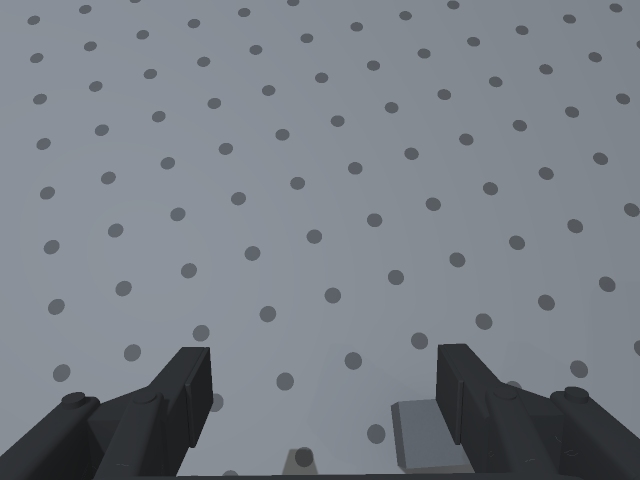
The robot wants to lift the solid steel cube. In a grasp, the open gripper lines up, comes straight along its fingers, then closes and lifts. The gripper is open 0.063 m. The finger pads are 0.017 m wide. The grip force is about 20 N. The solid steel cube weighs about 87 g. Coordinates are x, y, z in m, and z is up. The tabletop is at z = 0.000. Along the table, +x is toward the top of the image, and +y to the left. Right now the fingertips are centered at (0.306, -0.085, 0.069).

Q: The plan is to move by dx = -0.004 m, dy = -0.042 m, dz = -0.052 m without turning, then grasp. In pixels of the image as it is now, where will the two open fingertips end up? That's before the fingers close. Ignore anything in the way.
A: (351, 403) and (519, 401)

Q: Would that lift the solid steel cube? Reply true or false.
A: true

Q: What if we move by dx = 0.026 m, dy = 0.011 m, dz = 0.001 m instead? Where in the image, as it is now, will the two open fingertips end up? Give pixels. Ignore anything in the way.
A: (182, 285) and (392, 282)

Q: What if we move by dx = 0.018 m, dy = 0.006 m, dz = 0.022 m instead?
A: (176, 292) and (425, 288)

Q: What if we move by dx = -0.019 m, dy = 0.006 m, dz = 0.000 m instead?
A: (183, 447) and (420, 444)

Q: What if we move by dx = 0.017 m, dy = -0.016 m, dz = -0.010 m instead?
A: (273, 322) and (473, 319)

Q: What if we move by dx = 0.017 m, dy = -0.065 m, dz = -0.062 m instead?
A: (406, 352) and (560, 350)

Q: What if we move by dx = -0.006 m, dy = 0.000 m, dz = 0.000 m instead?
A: (209, 398) and (438, 395)

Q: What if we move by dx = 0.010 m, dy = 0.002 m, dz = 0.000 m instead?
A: (206, 339) and (424, 336)

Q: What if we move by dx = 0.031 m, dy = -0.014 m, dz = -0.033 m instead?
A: (277, 298) and (448, 296)
